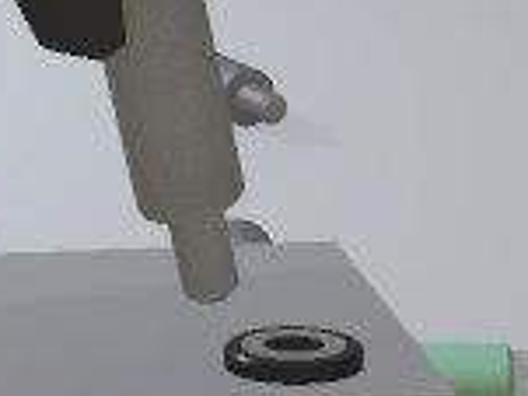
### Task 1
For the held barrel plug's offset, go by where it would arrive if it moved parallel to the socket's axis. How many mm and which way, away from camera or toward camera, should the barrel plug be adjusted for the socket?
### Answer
2.7 mm toward the camera.
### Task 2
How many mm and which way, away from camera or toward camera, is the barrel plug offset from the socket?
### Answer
2.7 mm away from the camera.
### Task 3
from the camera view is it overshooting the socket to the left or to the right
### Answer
to the left
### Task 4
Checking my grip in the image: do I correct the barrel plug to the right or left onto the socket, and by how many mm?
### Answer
Right, 7.8 mm
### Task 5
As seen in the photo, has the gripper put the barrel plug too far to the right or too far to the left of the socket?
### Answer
It has put it too far to the left.
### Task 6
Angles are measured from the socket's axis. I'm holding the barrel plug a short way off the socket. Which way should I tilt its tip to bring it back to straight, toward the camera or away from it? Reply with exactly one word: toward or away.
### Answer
toward
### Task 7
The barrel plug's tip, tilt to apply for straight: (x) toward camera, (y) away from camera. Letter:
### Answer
x
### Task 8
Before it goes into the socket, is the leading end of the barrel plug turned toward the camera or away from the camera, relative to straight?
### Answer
away
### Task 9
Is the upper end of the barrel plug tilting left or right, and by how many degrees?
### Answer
Left, 11 degrees
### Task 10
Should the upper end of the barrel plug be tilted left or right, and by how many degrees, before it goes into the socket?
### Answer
Right, 11 degrees
